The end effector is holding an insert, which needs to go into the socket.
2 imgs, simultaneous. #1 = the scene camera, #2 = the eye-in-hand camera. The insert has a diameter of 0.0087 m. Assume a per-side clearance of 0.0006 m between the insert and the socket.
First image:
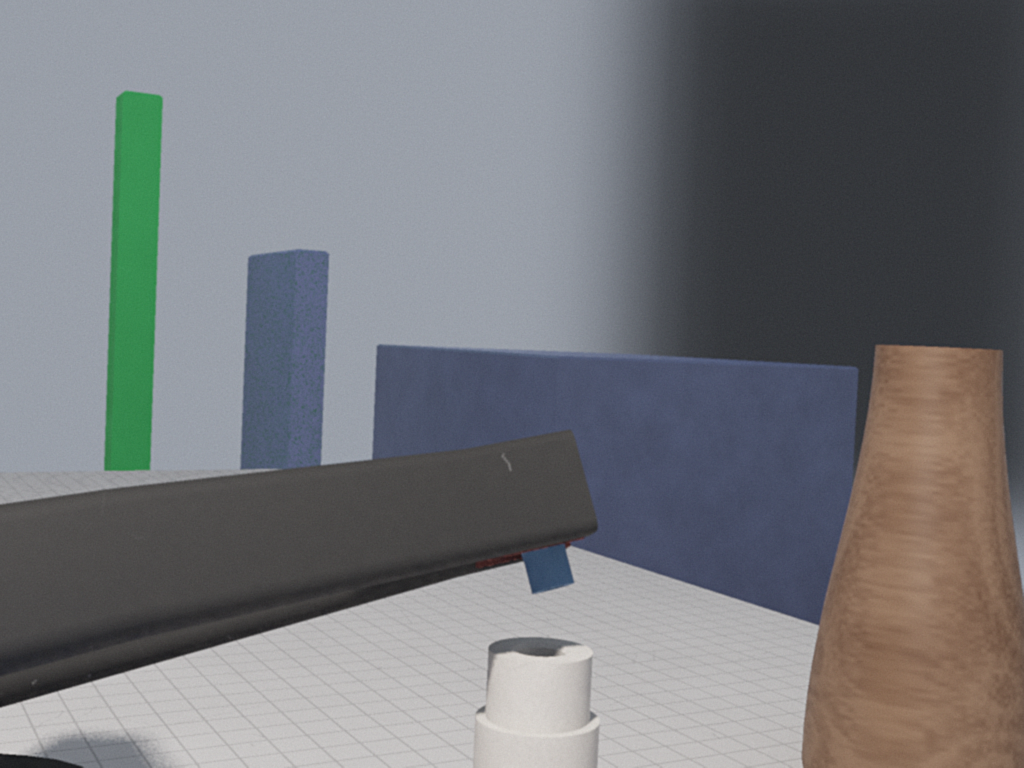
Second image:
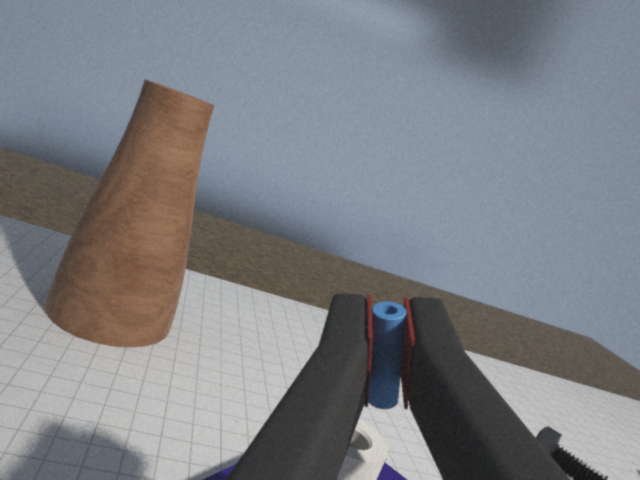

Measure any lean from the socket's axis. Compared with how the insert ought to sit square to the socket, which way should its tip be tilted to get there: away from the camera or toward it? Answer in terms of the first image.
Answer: Away from the camera
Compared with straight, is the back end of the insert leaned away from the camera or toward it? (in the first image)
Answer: Away from the camera
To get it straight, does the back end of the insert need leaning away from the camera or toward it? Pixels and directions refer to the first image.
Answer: Toward the camera
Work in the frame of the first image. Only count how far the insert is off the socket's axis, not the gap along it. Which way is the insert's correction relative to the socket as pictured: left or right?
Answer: Left
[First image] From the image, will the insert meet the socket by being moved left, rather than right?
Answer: Yes
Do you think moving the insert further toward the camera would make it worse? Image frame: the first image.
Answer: Yes
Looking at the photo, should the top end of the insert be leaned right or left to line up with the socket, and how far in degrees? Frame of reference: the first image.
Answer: Right, 17°
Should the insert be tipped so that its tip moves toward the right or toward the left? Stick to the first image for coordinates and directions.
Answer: Its tip should move toward the left.
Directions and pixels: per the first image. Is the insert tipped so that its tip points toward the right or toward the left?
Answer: Its tip points toward the right.
